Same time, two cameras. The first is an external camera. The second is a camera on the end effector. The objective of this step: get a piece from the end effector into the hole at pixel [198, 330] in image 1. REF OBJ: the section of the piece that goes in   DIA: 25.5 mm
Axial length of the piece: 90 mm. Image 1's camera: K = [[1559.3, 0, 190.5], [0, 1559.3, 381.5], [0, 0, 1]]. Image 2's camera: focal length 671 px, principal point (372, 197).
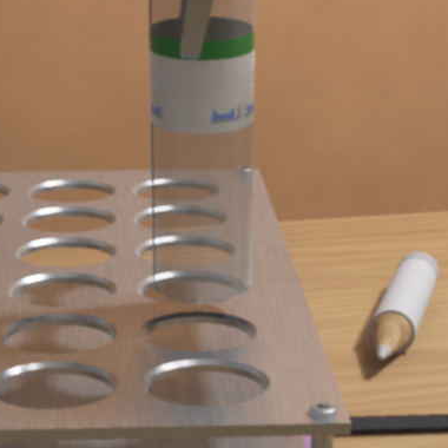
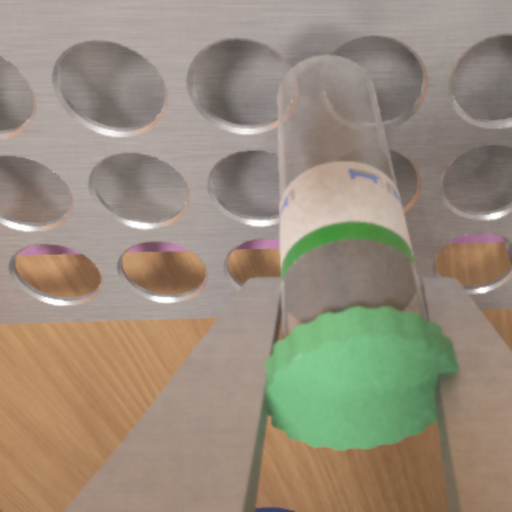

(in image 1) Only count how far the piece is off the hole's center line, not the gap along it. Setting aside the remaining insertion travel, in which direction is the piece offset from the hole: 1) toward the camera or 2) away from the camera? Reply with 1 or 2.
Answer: 2
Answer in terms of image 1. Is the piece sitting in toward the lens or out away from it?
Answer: out
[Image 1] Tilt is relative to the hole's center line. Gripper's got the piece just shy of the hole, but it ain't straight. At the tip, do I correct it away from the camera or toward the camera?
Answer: Toward
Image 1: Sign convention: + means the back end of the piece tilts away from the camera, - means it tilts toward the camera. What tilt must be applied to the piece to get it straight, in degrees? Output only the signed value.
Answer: +4
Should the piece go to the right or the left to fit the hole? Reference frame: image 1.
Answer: It should go to the left.
